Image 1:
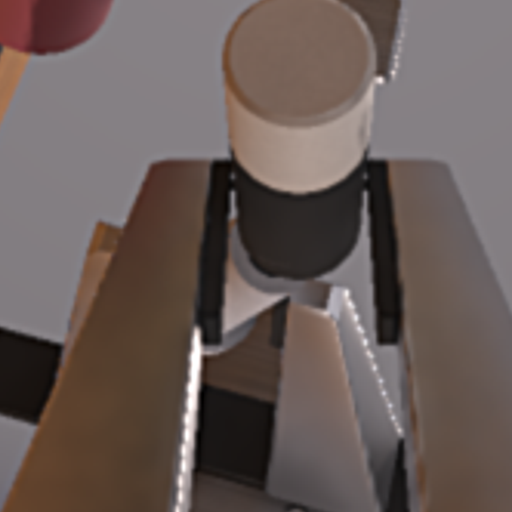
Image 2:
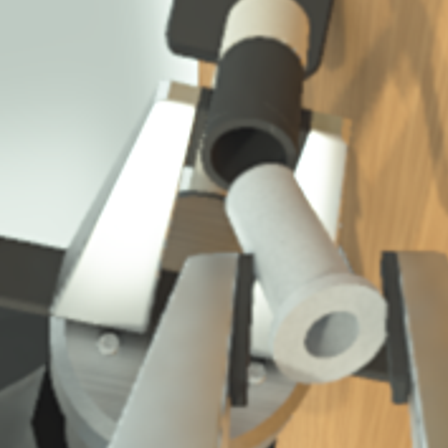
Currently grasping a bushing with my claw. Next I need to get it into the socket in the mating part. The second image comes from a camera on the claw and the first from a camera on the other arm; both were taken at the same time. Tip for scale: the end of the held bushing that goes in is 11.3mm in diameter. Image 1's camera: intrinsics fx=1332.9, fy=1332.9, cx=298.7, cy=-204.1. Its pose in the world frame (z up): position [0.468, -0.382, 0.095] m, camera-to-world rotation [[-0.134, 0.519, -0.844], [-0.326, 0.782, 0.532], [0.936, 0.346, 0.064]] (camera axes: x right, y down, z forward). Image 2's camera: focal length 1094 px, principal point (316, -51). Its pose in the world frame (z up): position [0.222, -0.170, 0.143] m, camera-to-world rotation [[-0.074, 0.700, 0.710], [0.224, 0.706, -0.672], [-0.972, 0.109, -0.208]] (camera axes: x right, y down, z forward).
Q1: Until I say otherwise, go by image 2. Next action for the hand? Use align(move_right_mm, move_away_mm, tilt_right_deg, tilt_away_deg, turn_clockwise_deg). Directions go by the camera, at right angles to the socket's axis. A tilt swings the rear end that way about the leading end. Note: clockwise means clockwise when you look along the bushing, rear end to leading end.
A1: align(-3.0, -0.7, -21, 6, 0)
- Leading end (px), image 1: (273, 246)
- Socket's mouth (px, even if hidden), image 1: (299, 217)
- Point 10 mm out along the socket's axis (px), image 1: (299, 250)
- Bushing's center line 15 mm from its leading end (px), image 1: (235, 273)
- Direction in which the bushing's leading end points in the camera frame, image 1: [0.35, -0.50, -0.79]
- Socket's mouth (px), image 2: (248, 158)
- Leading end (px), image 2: (263, 197)
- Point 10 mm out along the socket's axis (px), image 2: (241, 202)
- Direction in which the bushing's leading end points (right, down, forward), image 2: [-0.33, -0.39, 0.86]
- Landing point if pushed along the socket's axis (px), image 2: (267, 164)
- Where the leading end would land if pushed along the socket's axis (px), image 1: (272, 221)
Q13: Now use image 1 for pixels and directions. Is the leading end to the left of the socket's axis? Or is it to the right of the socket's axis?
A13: Left
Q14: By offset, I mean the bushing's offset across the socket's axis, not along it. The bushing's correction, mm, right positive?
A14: 3.1 mm
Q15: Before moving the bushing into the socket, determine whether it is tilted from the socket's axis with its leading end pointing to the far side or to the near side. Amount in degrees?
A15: Near side, 8°
